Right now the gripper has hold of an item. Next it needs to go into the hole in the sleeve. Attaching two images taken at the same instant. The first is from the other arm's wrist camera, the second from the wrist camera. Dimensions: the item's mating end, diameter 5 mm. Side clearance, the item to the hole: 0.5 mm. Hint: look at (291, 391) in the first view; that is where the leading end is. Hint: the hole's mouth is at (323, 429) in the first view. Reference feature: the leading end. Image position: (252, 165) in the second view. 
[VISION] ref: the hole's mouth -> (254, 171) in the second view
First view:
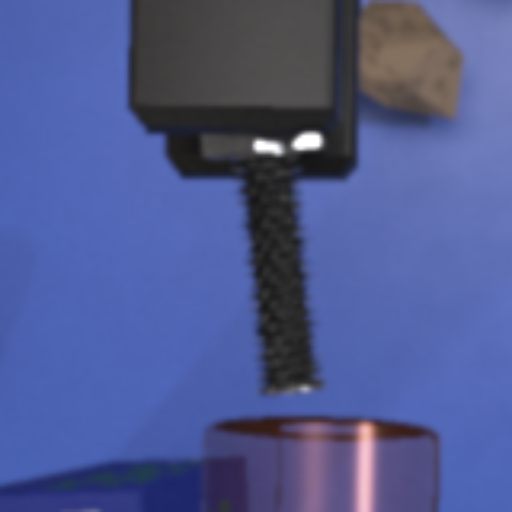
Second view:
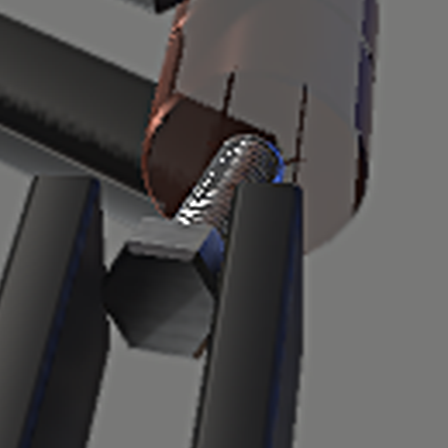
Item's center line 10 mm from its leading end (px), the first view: (275, 245)
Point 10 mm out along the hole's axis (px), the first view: (326, 285)
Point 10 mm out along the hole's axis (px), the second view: (242, 252)
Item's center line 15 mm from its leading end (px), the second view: (185, 266)
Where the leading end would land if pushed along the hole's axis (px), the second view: (255, 145)
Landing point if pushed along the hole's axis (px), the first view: (290, 428)
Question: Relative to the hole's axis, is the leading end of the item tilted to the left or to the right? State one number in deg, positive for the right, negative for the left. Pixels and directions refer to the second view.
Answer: +12
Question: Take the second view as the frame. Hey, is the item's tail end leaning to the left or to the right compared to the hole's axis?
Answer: Left
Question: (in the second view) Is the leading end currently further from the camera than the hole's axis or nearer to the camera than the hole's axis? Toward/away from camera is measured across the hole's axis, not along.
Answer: Nearer
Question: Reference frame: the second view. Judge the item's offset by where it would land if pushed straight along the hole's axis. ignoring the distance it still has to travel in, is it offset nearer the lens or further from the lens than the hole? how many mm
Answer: nearer the lens, 2 mm
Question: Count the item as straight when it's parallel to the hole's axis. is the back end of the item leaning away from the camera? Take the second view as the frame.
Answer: no
